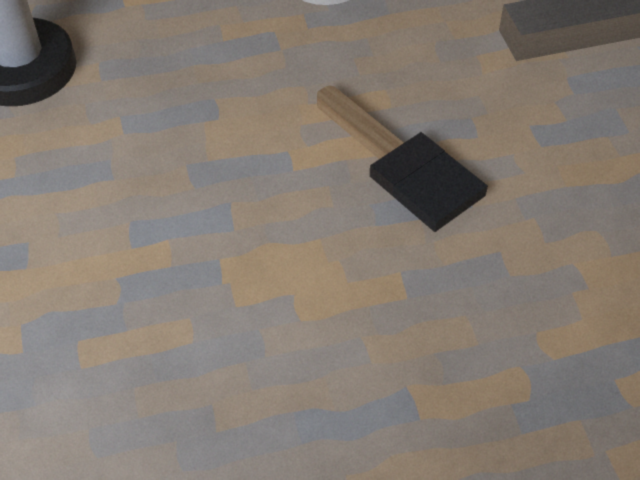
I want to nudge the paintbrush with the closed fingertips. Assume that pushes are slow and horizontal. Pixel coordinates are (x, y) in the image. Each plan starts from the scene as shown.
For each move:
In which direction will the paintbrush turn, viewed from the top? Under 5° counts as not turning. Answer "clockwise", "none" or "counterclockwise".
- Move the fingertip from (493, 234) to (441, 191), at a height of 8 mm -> none
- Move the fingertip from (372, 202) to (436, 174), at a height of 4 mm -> counterclockwise
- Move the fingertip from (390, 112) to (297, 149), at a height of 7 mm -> counterclockwise
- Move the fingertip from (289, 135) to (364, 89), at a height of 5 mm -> clockwise
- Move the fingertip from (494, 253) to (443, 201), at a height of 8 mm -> none
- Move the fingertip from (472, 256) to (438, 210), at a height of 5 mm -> none
